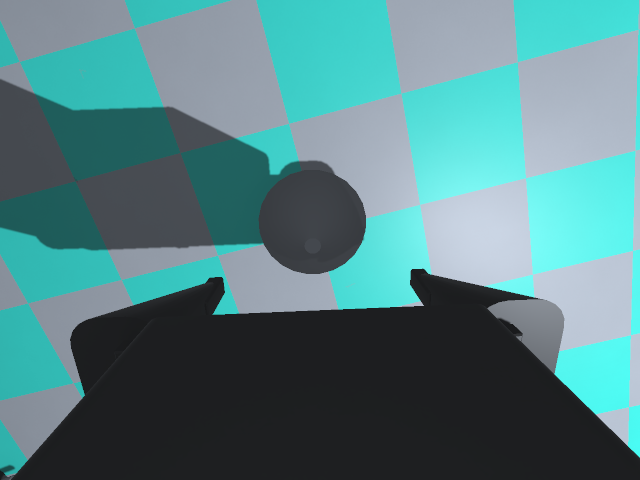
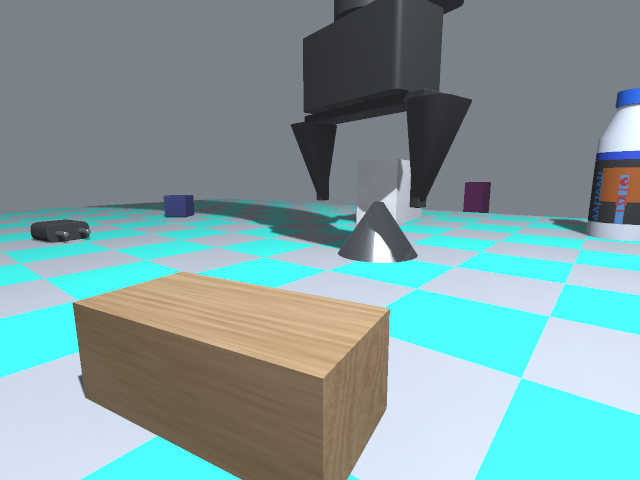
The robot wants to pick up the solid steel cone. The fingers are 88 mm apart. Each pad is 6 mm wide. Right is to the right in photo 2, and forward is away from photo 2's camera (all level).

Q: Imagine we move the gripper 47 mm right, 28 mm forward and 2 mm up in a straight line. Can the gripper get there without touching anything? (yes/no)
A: yes
